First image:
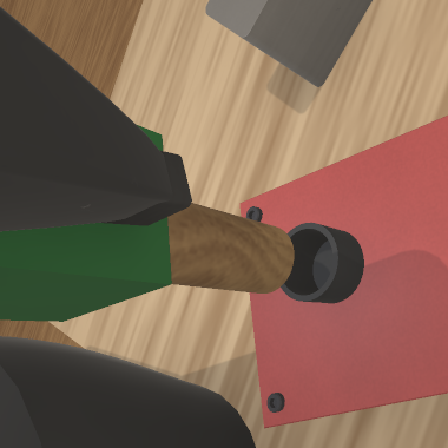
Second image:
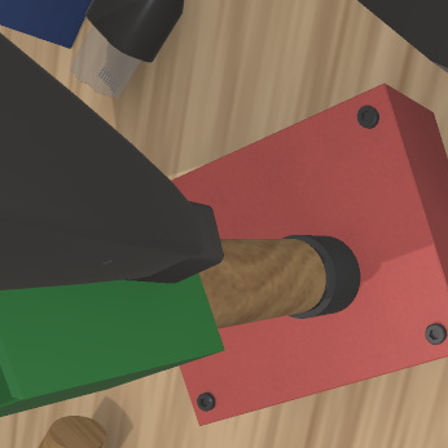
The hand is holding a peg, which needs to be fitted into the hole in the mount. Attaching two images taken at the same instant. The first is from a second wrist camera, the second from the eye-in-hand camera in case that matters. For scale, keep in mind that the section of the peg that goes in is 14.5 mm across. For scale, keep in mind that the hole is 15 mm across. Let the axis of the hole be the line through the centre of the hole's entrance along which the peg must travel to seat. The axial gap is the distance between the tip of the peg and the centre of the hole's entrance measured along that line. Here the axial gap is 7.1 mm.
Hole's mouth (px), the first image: (305, 261)
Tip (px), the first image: (266, 259)
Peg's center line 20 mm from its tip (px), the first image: (183, 243)
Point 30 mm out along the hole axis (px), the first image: (182, 240)
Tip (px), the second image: (293, 276)
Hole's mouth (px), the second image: (298, 277)
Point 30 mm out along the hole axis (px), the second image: (175, 285)
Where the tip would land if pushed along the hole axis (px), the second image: (316, 274)
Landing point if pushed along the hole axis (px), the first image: (290, 263)
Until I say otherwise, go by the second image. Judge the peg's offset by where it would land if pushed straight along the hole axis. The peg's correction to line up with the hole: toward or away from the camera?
Away
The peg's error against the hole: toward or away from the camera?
Toward
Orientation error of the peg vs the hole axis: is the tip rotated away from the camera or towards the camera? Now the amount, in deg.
2 degrees towards
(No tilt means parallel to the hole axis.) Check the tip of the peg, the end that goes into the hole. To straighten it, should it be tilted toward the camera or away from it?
Away from it
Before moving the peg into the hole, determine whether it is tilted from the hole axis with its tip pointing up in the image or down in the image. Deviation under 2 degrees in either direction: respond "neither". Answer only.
neither
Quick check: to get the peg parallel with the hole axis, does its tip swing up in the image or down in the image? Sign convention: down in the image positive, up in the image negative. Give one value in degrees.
1
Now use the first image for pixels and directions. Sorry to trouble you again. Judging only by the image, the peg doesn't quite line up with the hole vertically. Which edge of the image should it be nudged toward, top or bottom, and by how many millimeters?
Top, 1.0 mm
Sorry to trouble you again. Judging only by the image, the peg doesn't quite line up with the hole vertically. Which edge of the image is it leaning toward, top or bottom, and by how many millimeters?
Bottom, 1.0 mm
